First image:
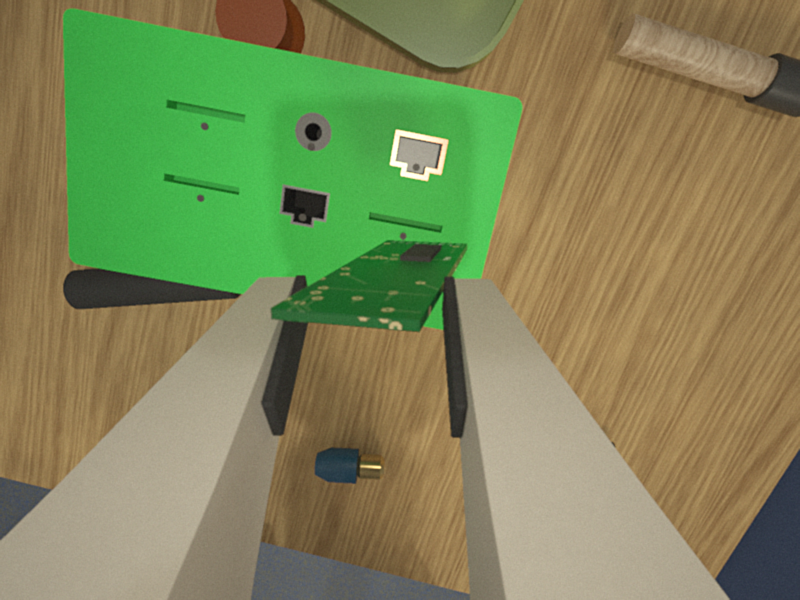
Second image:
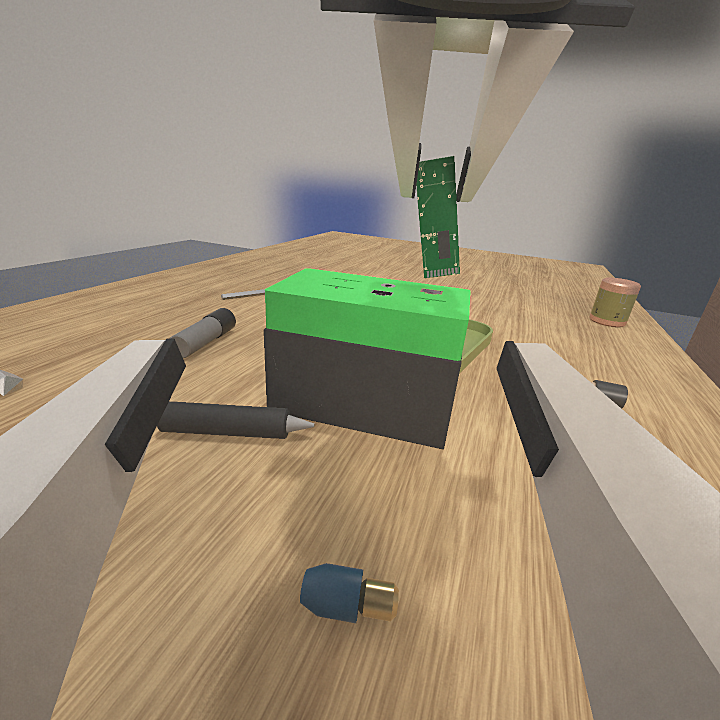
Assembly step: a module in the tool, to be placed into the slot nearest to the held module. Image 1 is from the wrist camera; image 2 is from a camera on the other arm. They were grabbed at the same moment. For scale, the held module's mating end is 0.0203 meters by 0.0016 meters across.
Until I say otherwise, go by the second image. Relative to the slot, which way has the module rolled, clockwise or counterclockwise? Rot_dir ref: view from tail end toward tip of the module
Counterclockwise
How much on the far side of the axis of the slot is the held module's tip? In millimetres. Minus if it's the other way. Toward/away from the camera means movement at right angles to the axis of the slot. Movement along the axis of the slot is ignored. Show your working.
Tip at (441, 275), slot at (428, 299)
Gap along the axis ≈ 15.4 mm
Pushed straight in, it lands at (437, 301)
Its miss has a component of 1.3 px towards the camera
Scale that way ≈ 0.47 px/mm
Offset = 1.3 / 0.47 = 2.8 mm
=> -2.8
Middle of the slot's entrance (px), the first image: (405, 222)
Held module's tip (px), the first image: (426, 244)
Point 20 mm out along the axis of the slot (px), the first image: (405, 233)
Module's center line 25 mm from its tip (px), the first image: (404, 264)
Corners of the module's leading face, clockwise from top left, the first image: (387, 239), (467, 243), (467, 249), (387, 246)
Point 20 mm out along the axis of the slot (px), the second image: (433, 265)
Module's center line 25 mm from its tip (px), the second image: (438, 231)
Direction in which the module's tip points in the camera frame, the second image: [0.15, 0.90, 0.40]
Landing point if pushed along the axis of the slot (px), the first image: (424, 234)
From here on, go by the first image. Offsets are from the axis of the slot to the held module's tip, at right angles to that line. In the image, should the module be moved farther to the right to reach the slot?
No
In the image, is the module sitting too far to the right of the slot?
Yes
